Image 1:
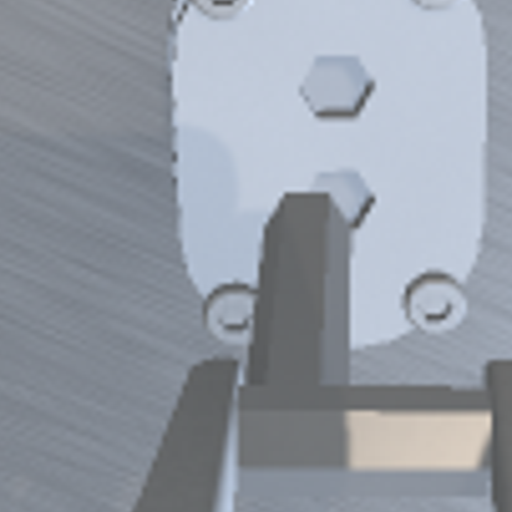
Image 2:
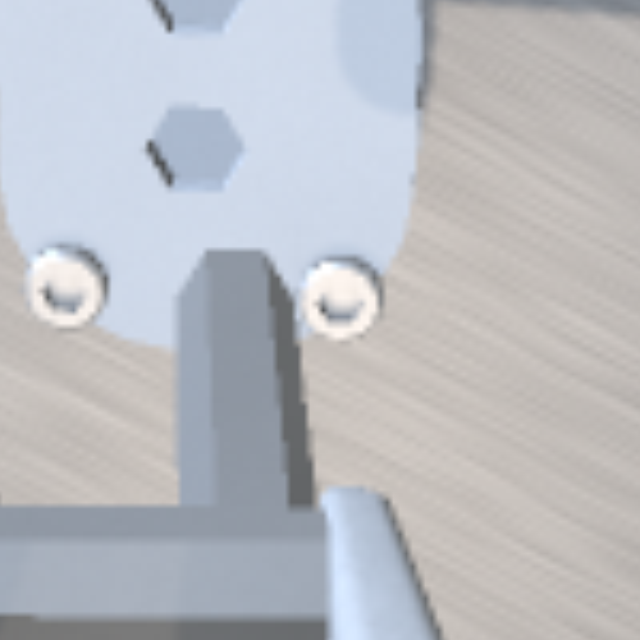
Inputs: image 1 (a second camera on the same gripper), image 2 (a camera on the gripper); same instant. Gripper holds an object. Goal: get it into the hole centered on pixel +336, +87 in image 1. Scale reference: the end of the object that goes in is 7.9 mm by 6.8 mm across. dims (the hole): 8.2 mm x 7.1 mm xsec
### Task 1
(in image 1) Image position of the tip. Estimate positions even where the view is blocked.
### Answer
x=307, y=226
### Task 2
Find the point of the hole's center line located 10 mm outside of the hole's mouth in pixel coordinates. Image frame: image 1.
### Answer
x=347, y=119
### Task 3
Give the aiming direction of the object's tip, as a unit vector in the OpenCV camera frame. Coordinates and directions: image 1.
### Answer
[0.01, -0.41, 0.91]
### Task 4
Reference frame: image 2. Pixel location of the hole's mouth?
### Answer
x=196, y=150
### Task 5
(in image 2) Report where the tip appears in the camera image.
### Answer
x=234, y=295
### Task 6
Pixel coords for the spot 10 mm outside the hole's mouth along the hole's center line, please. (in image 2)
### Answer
x=182, y=192
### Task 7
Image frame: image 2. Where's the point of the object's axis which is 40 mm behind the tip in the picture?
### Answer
x=252, y=578
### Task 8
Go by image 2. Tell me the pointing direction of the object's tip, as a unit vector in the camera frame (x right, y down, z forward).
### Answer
[0.01, -0.41, 0.91]
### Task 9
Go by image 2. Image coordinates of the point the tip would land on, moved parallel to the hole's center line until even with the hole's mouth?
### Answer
x=274, y=134
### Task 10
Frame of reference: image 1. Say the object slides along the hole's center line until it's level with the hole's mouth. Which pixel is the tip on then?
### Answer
x=278, y=103
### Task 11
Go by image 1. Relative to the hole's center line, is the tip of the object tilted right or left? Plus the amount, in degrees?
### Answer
right, 6.5°
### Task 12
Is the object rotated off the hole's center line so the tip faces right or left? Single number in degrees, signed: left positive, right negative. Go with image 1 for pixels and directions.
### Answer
-6.5
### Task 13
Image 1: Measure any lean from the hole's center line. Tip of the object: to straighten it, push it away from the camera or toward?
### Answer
Toward
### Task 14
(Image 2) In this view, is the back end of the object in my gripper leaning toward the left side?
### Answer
No
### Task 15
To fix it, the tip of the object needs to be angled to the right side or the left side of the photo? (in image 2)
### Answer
It needs to be angled to the right side.
